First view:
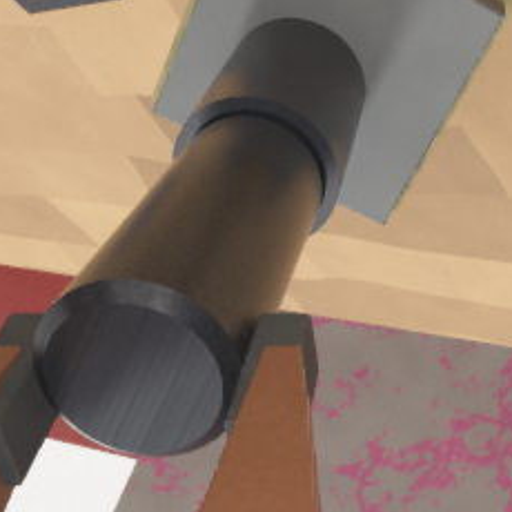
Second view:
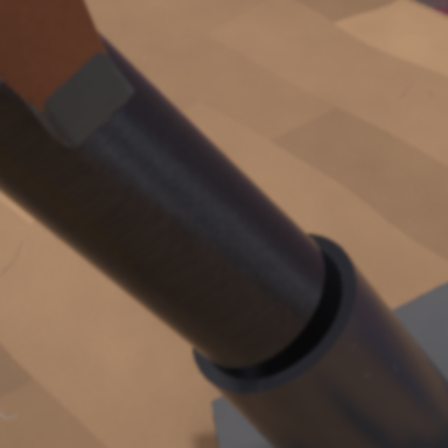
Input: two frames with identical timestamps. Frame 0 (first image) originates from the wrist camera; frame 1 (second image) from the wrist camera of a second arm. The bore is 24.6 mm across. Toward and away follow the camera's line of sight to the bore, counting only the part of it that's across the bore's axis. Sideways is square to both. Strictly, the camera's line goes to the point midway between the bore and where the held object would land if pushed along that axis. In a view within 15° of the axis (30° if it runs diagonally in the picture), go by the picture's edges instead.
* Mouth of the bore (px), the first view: (256, 176)
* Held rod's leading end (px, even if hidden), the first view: (253, 181)
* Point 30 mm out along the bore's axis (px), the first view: (216, 261)
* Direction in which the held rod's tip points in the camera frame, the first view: [0.00, -0.49, 0.87]
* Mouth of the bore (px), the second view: (271, 309)
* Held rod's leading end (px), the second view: (263, 301)
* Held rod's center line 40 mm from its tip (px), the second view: (97, 154)
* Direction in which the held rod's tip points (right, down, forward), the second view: [0.62, 0.60, 0.52]
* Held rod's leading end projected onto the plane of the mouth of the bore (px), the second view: (271, 309)
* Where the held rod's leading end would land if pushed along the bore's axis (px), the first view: (256, 175)
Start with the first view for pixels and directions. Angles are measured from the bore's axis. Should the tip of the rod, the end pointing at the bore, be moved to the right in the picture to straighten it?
No
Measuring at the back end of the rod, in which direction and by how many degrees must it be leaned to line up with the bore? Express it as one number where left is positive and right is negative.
-2°
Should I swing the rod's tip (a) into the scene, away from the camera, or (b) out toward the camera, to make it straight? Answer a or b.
b
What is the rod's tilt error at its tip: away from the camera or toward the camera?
The tip is off by 5° away from the camera.
